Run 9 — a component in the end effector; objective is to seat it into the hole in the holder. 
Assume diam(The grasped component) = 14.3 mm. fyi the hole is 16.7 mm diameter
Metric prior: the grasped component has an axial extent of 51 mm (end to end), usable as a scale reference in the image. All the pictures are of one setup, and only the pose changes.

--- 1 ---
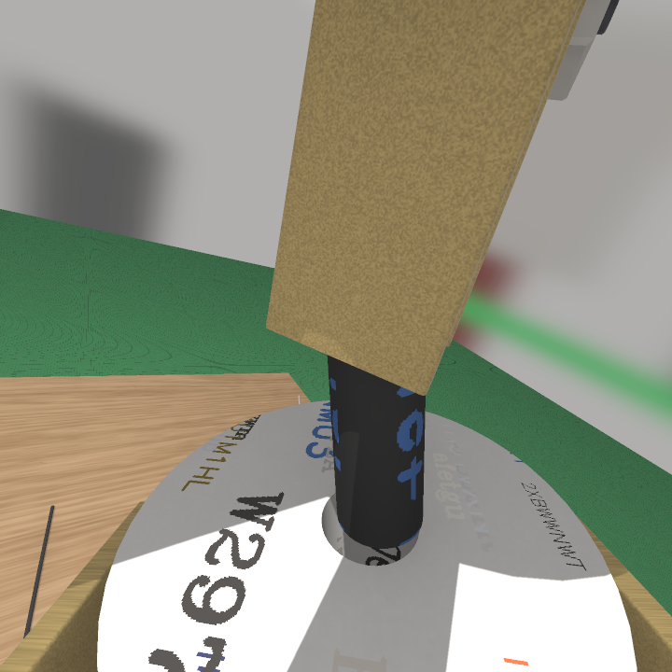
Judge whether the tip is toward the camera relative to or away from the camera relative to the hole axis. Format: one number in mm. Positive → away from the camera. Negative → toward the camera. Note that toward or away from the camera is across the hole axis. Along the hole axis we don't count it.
-0.4

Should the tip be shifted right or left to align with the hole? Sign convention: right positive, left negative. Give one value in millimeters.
-1.6

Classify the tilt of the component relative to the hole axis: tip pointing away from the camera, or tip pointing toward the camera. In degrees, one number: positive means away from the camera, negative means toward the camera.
-2
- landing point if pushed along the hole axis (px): (378, 521)

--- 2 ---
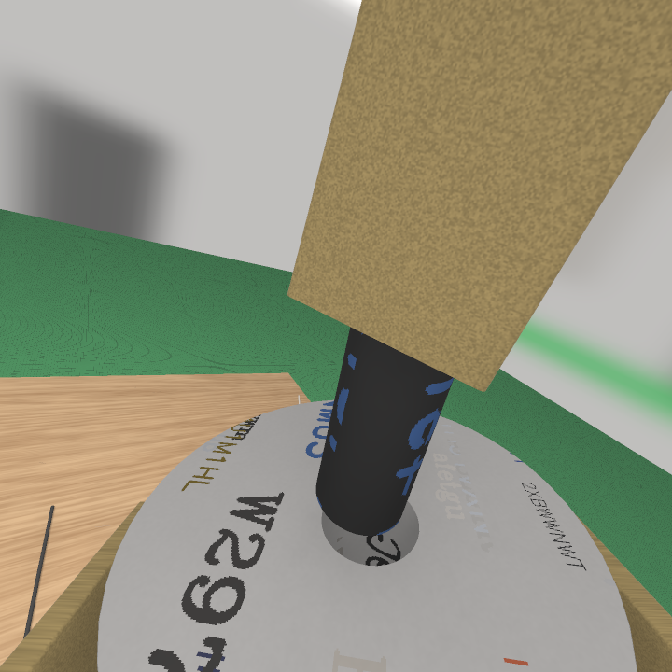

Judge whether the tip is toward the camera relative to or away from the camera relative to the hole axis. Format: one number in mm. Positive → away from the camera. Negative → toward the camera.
-1.9

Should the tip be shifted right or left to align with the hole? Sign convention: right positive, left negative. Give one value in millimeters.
1.9

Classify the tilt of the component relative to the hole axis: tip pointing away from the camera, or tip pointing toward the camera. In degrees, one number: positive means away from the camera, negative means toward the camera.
5
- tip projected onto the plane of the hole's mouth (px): (358, 526)

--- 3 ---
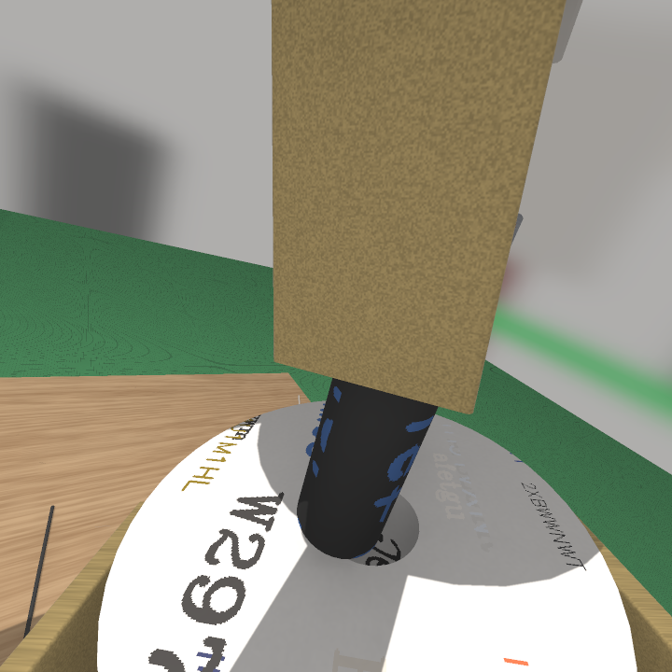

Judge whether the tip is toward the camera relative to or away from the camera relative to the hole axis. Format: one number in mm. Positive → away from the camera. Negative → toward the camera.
-2.0

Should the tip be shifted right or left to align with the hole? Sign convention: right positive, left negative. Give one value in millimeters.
5.2

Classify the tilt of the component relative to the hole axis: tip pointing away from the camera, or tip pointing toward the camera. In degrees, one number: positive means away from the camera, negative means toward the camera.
5
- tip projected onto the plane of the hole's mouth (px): (338, 526)

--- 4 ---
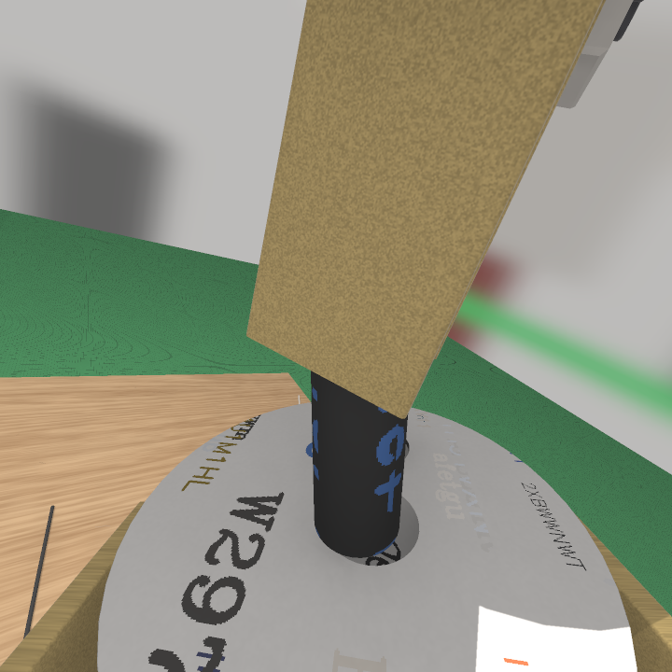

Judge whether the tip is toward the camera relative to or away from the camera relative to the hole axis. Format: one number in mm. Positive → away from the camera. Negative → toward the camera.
-1.2

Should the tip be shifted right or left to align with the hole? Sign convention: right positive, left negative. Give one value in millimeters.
2.2

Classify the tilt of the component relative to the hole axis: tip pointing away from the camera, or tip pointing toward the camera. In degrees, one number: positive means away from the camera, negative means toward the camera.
0
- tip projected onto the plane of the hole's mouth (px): (356, 523)

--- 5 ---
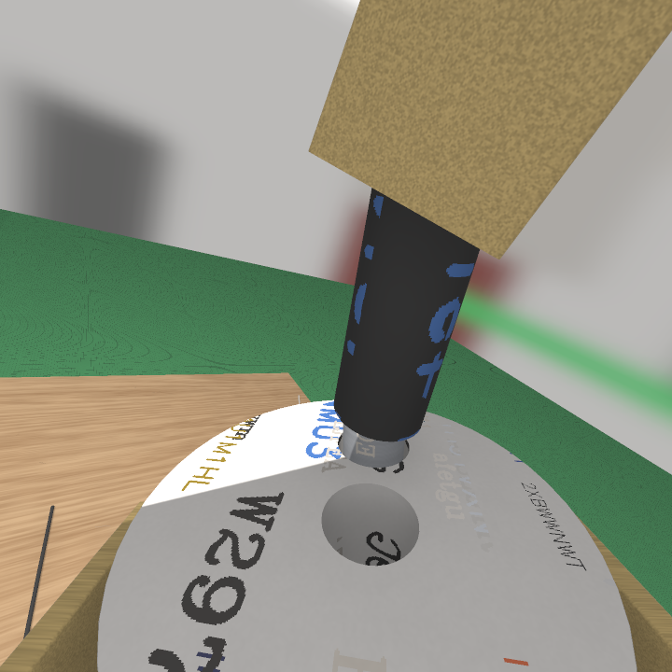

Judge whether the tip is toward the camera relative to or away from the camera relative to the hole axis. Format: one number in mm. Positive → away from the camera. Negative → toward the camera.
2.3

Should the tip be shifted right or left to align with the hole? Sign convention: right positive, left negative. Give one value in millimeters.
-0.5

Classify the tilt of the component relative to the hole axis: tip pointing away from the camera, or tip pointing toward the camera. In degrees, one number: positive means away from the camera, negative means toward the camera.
7
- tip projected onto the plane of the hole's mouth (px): (372, 508)
